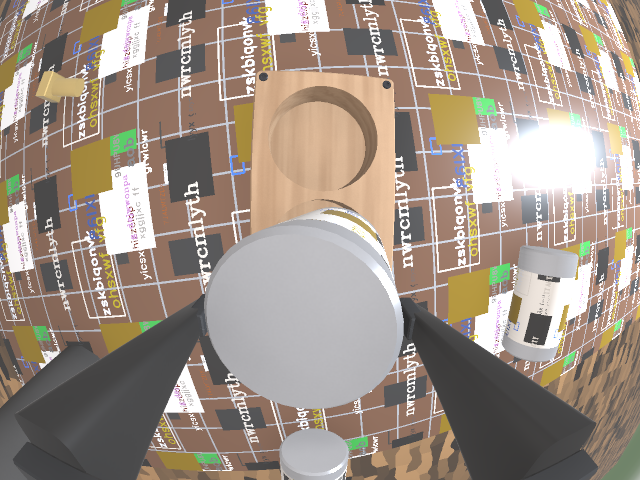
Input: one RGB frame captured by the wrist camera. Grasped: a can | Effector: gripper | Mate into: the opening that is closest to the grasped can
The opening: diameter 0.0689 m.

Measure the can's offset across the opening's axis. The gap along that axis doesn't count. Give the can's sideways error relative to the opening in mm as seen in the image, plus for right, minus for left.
+6.0 mm
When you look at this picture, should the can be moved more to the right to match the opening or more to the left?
left
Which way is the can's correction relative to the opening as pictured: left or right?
Left
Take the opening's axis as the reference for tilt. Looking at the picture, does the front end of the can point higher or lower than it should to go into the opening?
higher
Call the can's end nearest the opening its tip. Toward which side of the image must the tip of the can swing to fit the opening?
Left
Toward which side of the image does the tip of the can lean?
Right
